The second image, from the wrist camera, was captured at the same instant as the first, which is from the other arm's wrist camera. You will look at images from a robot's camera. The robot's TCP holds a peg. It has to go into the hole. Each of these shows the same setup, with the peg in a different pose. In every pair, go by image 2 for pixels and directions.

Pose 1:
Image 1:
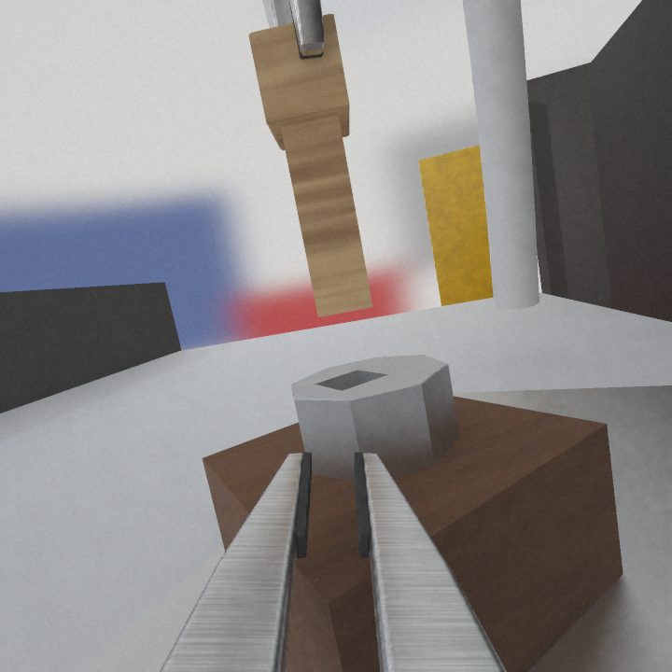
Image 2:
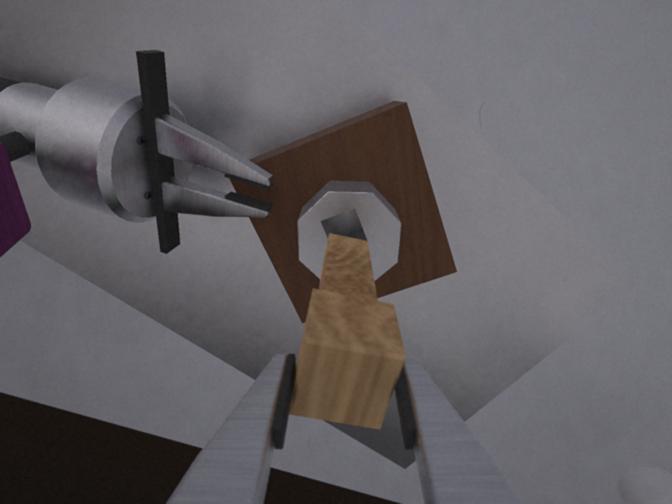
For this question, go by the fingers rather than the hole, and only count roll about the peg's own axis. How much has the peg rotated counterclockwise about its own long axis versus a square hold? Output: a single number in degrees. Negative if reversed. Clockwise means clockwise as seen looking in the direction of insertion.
-12
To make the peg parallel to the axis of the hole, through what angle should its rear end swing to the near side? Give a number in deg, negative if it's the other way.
0
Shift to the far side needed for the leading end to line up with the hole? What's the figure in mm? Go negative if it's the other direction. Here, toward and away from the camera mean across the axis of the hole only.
-3
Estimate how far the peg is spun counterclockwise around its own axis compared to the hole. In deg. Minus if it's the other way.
-33
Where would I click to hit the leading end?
(344, 254)

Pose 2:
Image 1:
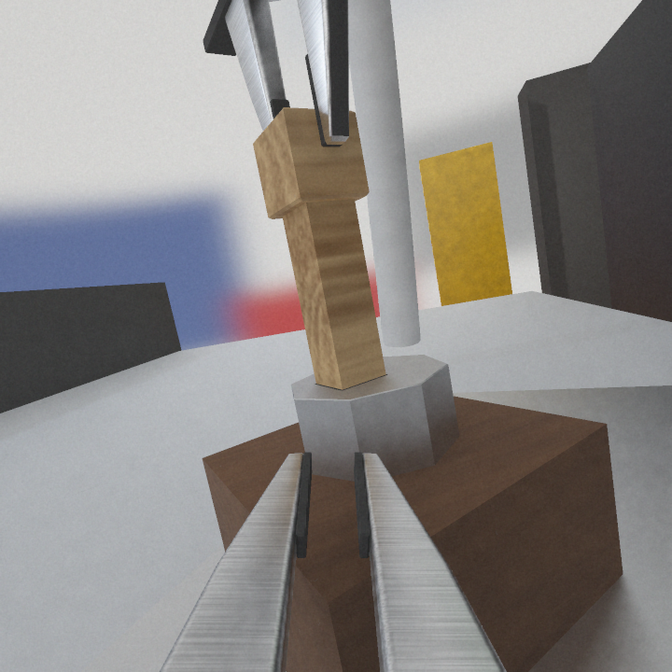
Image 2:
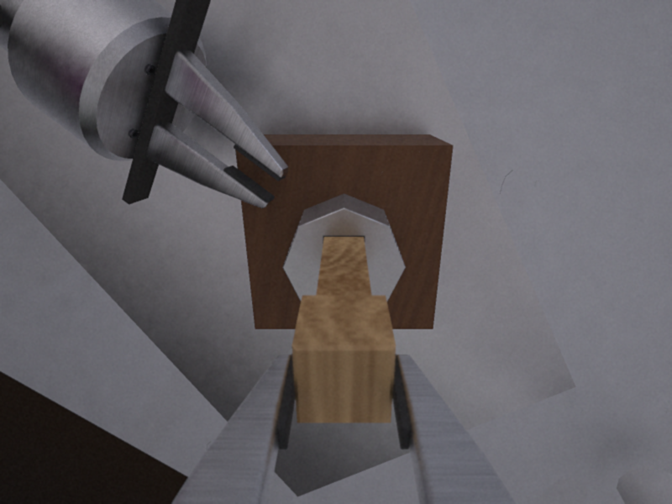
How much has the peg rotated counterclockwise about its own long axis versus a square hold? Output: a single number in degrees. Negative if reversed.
0
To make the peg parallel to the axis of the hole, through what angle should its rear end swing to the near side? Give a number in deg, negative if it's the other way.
0
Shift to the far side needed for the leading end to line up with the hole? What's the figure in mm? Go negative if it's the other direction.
0
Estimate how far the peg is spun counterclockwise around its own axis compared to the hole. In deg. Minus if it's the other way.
0
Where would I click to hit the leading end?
(343, 254)

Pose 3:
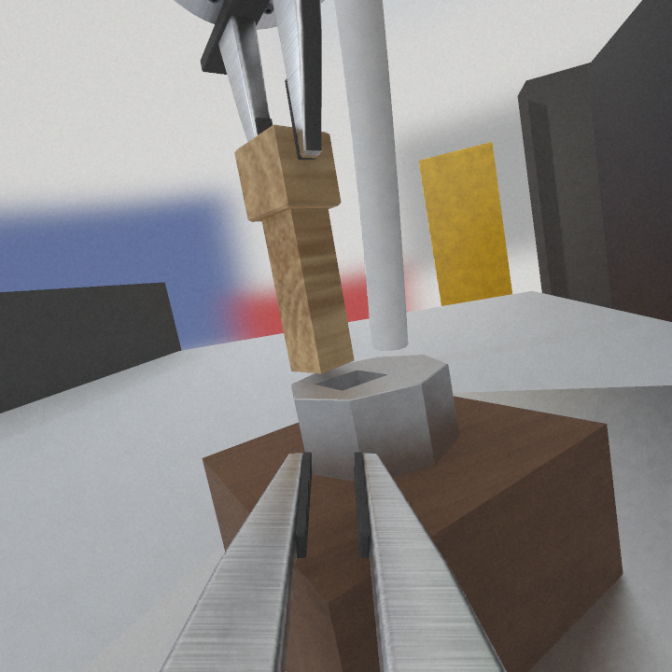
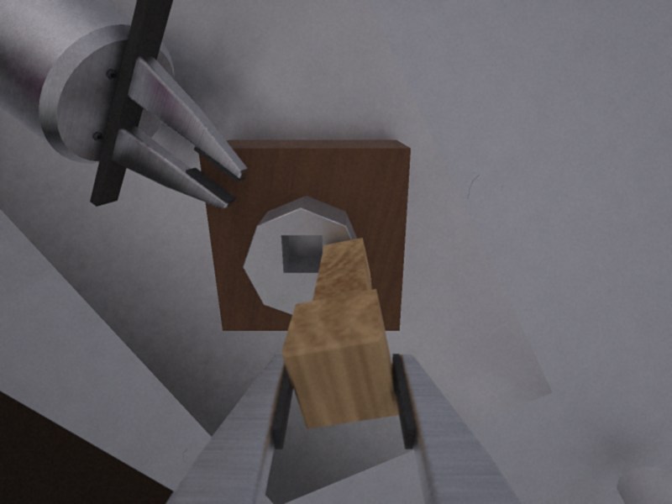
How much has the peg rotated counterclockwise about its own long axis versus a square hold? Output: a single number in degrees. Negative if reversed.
13
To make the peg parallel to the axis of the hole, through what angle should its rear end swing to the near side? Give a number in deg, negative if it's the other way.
0
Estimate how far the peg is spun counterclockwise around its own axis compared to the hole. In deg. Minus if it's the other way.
13
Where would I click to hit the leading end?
(347, 259)
